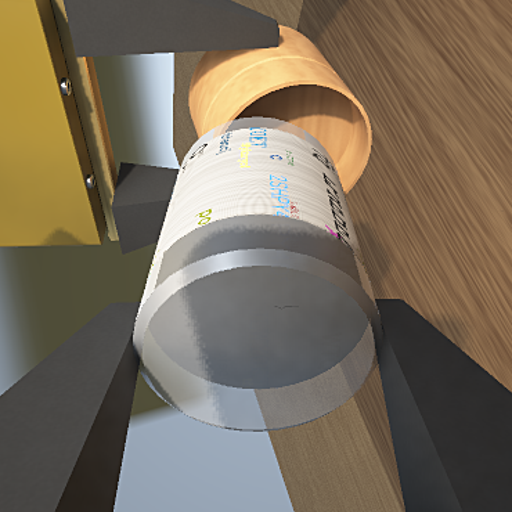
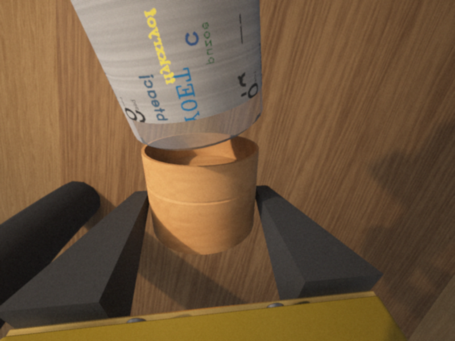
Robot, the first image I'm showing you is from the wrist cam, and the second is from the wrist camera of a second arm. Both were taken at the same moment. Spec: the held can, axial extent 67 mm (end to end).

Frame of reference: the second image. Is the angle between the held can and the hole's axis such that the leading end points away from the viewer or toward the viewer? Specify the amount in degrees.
away, 15 degrees
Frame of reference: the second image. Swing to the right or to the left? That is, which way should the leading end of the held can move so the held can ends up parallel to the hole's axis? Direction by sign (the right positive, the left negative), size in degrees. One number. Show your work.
Leading end at (199, 117)
30 mm back along its center line: (176, 20)
If it were straight, that would be at (195, 22)
The difference has a component of 18.0 px to the left
At about 3.35 px/mm, that's 18.0 / 3.35 = 5.4 mm
Its back end leans asin(5.4 / 30) = 10° that way, so its leading end points to the right
Answer: -10
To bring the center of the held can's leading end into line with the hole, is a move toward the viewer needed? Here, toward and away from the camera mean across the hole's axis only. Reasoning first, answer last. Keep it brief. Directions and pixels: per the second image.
The second image: leading end at (199, 117), hole at (201, 145)
The first image: leading end at (259, 193), hole at (294, 159)
Let g be the gap along the axis, d the offset away from the second image's camera, and s the offset to the right in the second image
s ≈ -0.6 mm
In the second image it looks 10.3 mm out along the axis: 0.96 g + 0.28 d = 10.3
In the first image it looks -13.7 mm across the axis (right is positive): 0.89 d - 0.46 s = -13.7
Solving: g = 15.3 mm, d = -15.7 mm
Answer: no
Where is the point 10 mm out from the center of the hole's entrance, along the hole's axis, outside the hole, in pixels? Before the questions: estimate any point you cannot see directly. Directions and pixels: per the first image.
(304, 177)
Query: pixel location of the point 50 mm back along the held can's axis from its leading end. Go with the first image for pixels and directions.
(260, 300)
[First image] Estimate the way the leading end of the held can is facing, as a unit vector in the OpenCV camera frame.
[-0.09, -0.58, 0.81]
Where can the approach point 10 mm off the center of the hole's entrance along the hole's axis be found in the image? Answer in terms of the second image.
(200, 124)
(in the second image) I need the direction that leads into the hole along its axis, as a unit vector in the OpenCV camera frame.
[-0.01, 0.92, 0.40]
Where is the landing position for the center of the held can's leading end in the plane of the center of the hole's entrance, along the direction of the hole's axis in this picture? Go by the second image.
(200, 156)
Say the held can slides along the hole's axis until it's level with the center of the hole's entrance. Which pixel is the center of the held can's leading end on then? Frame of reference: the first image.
(247, 163)
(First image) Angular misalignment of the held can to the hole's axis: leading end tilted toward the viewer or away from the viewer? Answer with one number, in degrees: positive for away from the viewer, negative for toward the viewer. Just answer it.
16
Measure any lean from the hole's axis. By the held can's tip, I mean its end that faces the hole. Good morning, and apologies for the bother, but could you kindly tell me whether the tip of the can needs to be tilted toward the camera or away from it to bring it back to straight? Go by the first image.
Toward
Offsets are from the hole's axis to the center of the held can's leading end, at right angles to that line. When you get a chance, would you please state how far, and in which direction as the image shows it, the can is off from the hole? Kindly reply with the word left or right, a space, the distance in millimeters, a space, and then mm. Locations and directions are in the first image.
left 14.2 mm
